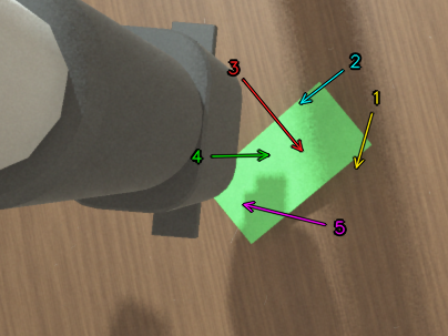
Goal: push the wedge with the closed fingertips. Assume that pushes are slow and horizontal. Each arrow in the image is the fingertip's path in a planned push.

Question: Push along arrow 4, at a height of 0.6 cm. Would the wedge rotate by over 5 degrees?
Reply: Yes
